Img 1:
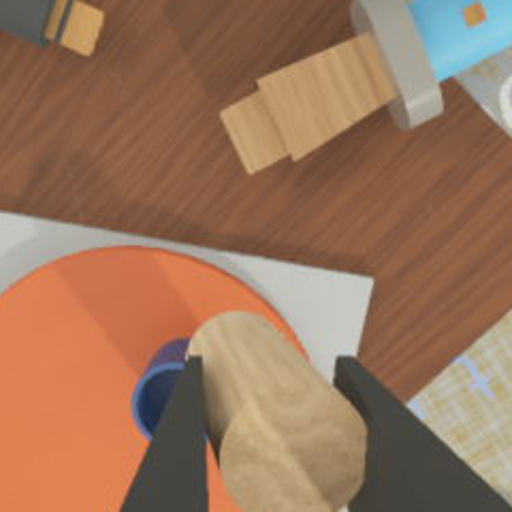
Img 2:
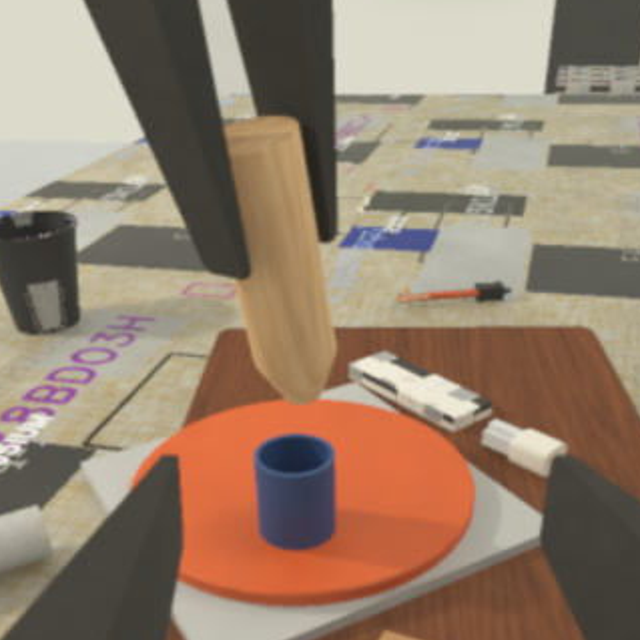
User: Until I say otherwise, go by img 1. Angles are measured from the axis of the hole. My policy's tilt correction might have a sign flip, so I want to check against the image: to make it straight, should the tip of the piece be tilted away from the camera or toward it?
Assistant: The tip should be tilted toward the camera.

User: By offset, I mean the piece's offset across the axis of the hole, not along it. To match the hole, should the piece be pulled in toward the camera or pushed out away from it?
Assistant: Pushed out

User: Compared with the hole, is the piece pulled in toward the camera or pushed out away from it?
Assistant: Pulled in

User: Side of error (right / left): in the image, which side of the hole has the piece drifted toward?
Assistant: Right

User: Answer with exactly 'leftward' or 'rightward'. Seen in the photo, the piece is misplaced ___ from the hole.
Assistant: rightward

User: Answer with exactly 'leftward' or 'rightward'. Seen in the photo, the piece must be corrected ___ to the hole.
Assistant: leftward

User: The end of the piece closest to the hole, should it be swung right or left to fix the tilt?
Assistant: It should be swung right.

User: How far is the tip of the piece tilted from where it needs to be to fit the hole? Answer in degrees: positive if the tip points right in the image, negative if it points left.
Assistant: -10°
